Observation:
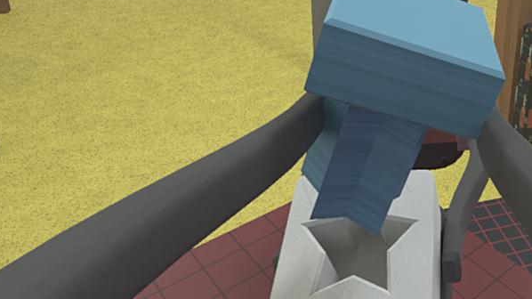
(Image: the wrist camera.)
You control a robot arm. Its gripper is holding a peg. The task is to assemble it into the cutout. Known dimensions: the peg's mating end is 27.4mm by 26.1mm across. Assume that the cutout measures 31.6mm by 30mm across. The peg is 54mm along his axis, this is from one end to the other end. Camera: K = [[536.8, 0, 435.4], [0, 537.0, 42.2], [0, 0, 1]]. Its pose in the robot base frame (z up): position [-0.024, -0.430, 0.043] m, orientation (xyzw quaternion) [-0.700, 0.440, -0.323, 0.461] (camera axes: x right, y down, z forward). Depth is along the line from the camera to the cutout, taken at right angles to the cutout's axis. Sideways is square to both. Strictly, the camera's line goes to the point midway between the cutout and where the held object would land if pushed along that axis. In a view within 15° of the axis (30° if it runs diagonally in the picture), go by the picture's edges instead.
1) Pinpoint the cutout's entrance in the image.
(356, 241)
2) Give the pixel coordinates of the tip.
(349, 195)
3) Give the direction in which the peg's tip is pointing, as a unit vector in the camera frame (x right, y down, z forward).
[-0.34, 0.86, 0.38]
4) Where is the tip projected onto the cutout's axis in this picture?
(340, 204)
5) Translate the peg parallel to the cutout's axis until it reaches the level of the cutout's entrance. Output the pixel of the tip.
(364, 232)
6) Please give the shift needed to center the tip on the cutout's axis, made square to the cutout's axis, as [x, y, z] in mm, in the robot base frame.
[-2.7, 0.8, -1.2]
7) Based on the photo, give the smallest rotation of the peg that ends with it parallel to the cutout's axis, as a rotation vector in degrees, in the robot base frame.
[-14, -28, -7]
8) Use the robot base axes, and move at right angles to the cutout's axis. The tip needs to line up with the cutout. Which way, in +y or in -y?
+y
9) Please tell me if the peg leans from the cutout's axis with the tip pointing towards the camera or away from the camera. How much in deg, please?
7° towards
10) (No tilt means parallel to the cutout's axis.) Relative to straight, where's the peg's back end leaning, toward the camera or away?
It's leaning away from the camera.
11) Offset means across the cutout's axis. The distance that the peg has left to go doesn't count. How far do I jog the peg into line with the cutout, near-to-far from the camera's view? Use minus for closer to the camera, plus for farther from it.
-1.3 mm
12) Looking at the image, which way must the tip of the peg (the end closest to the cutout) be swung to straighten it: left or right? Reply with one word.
right
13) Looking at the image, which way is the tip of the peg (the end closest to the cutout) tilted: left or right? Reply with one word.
left
